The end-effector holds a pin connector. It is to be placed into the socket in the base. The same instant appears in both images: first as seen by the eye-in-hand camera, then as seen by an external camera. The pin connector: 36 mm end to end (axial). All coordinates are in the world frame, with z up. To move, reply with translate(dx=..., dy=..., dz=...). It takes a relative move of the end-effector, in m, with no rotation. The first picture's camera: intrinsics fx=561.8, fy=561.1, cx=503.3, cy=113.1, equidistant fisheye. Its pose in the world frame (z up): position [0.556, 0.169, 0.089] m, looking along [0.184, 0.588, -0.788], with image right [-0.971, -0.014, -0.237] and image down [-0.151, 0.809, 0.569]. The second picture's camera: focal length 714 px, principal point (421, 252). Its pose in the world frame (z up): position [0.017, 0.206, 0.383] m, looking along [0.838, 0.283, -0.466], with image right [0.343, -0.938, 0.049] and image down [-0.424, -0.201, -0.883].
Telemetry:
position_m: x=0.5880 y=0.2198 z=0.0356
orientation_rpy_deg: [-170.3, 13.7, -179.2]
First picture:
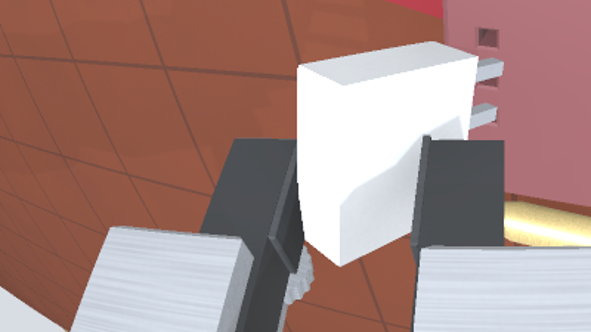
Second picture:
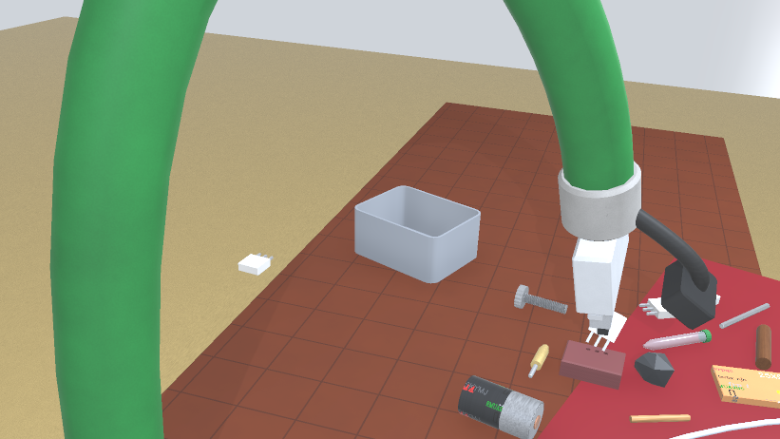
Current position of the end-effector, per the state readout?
x=0.5880 y=0.2198 z=0.0356
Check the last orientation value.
[-170.3, 13.7, -179.2]
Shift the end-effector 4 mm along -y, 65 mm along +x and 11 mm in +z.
translate(dx=0.0650, dy=-0.0040, dz=0.0110)
